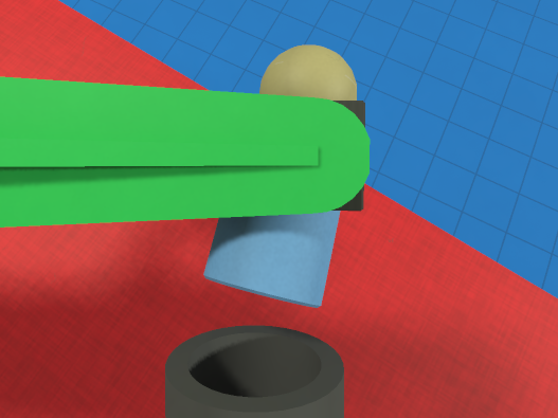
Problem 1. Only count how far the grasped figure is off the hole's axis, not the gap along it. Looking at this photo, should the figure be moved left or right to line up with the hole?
It should be moved left.
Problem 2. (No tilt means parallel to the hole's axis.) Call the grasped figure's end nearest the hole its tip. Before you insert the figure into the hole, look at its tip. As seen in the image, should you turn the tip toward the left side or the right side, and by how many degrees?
The right side, 14 degrees
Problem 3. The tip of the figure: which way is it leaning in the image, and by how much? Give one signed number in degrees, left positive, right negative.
14°
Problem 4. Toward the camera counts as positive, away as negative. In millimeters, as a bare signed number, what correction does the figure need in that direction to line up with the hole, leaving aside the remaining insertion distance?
5.4
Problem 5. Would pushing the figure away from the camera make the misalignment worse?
Yes
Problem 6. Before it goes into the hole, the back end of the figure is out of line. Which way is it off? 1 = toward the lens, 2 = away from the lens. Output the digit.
2
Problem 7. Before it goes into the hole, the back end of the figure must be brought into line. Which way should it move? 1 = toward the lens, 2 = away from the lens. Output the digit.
1
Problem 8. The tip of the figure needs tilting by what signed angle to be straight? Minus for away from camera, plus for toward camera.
-15°
